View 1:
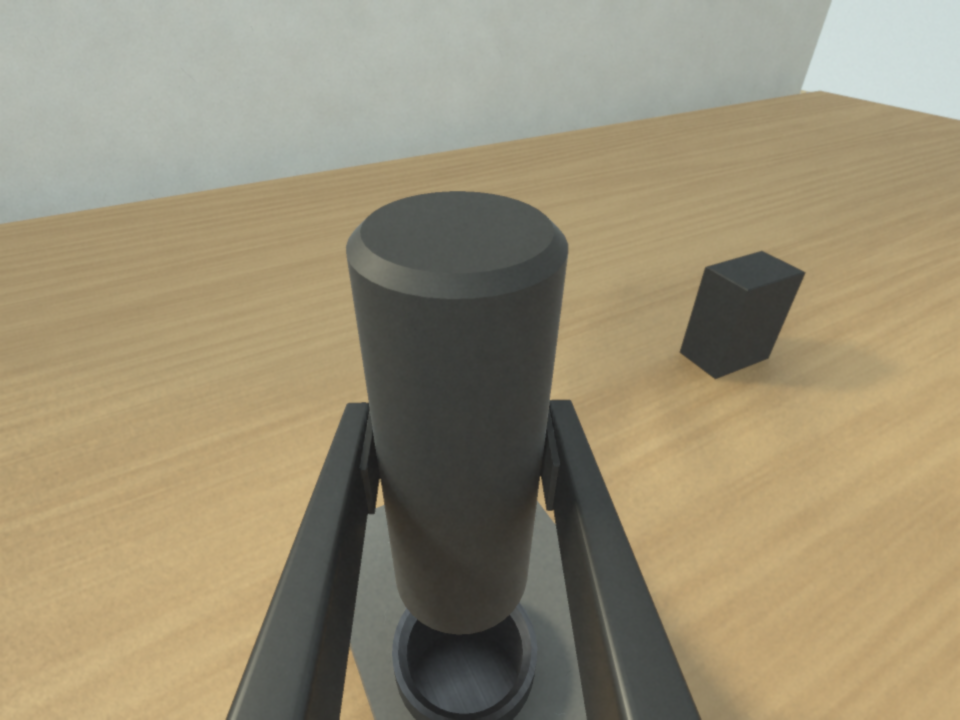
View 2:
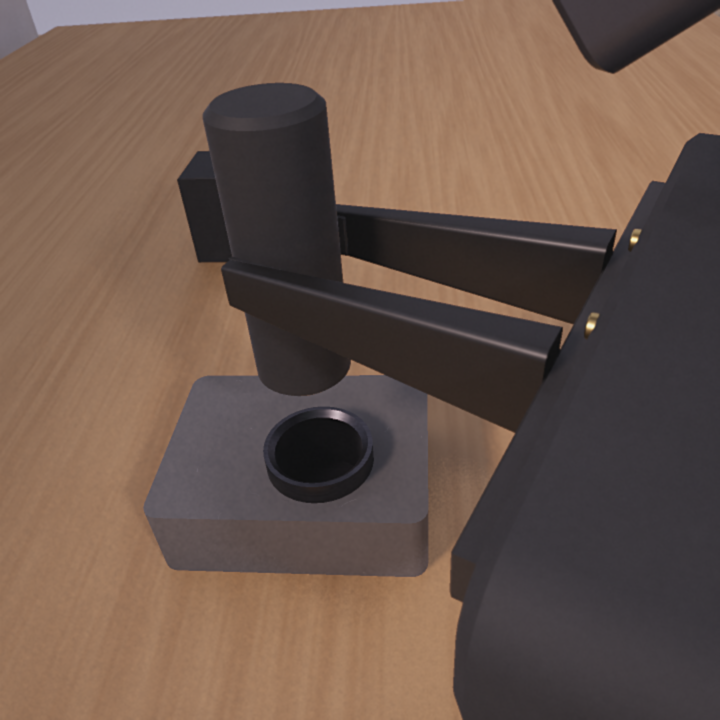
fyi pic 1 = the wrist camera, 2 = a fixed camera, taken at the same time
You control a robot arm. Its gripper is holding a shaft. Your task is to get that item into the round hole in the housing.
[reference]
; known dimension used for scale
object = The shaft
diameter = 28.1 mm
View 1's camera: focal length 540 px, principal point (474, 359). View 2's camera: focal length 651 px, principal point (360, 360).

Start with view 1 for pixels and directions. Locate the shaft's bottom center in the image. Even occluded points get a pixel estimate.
(461, 572)
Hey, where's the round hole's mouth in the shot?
(464, 644)
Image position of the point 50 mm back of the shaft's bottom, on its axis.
(459, 400)
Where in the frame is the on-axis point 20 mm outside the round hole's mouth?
(464, 604)
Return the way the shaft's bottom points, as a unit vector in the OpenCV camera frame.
[-0.01, 0.79, 0.61]
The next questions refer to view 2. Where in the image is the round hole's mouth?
(317, 444)
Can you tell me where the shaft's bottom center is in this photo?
(305, 369)
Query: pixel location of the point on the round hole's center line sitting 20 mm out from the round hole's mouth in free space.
(311, 400)
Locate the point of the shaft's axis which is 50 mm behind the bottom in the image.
(281, 218)
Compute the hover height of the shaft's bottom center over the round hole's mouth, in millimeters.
33.2 mm
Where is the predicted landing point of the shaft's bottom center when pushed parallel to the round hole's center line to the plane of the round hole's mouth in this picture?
(316, 445)
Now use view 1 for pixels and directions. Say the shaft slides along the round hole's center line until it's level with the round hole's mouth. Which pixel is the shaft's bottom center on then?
(462, 644)
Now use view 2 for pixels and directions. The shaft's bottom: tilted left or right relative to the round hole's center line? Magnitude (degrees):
0.0°
